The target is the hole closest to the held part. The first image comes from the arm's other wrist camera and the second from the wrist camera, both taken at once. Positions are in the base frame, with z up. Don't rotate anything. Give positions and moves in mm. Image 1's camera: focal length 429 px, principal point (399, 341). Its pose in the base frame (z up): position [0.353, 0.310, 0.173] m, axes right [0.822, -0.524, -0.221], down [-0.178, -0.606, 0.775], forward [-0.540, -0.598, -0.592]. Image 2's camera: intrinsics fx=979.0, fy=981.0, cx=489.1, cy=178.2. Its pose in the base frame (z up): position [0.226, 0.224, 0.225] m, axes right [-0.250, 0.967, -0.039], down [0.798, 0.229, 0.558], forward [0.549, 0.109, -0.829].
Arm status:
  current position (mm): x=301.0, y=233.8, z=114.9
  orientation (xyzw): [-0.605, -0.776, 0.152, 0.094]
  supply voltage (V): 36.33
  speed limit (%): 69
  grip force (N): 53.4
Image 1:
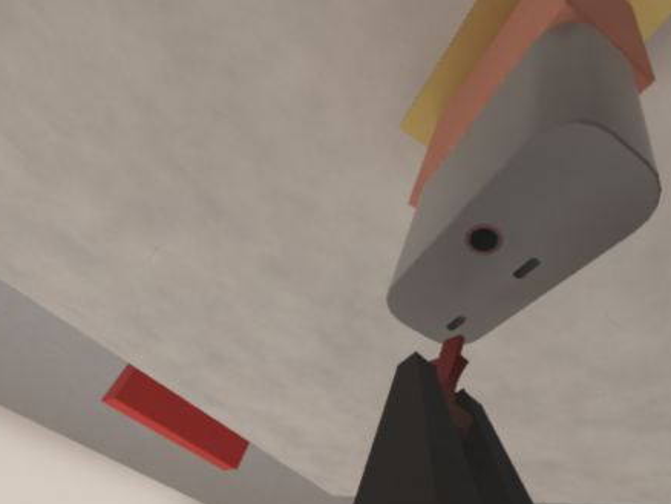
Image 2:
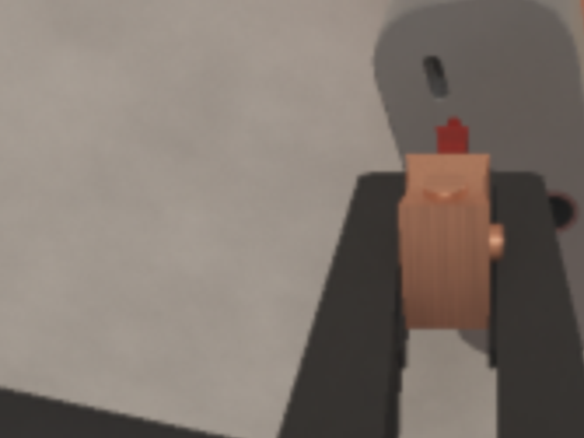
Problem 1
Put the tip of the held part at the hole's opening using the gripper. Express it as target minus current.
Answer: x=-3.4, y=-4.5, z=-10.4
